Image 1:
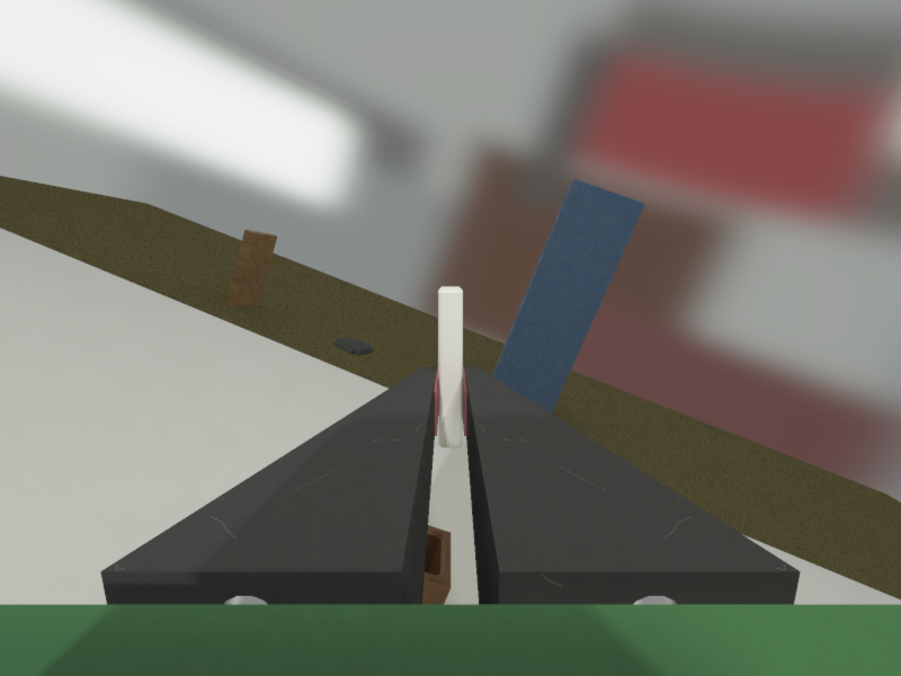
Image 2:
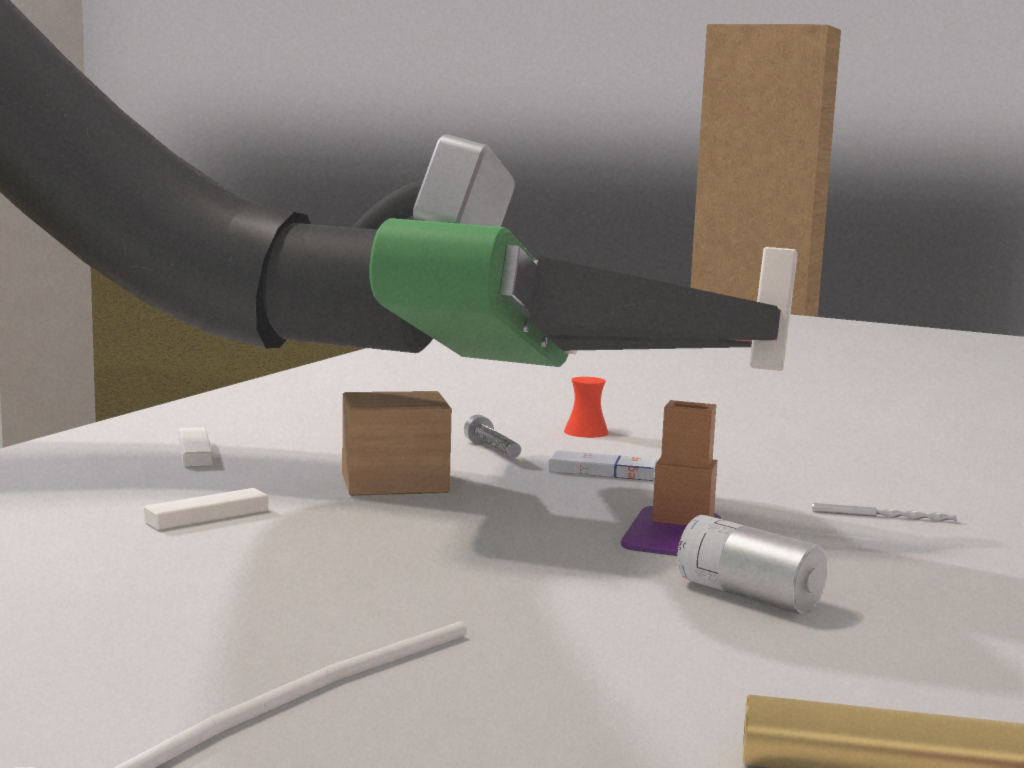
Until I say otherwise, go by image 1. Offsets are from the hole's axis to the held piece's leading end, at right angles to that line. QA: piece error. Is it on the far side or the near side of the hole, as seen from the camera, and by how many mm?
Far side, 31 mm
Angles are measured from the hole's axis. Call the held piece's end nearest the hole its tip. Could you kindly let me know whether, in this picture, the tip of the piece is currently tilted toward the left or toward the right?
The tip is tilted toward the right.
